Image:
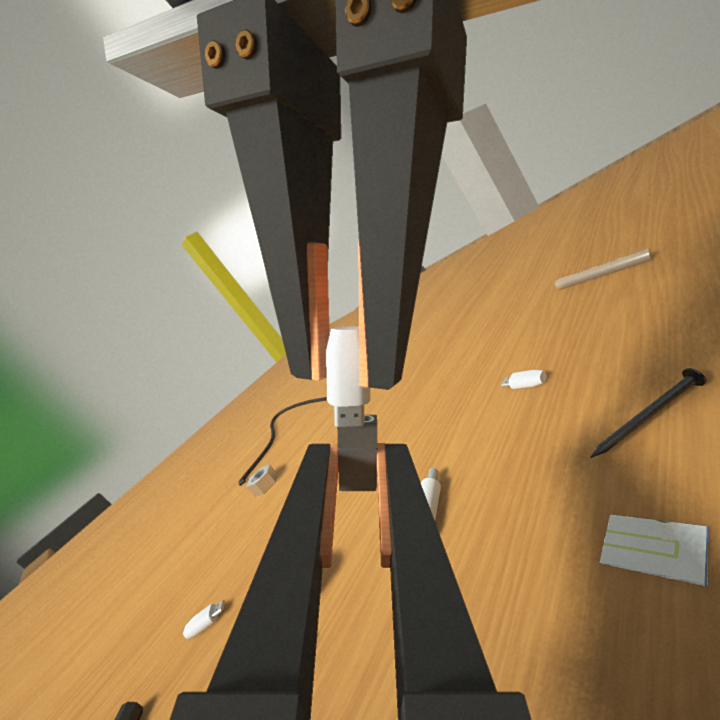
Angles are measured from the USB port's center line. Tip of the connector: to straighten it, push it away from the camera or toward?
Away

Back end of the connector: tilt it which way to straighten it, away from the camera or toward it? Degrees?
Toward the camera, 5.9°

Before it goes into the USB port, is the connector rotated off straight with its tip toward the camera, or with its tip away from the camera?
It's rotated with its tip toward the camera.

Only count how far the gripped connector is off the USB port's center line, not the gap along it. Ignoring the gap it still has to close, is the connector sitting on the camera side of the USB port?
Yes

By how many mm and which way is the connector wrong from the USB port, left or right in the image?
2 mm left

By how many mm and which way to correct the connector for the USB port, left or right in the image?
2 mm right

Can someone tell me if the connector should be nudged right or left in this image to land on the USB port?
It should be nudged right.

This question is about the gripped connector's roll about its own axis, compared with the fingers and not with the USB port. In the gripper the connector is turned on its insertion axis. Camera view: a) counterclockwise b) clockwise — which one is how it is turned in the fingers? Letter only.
a

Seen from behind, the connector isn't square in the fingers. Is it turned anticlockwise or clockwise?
anticlockwise
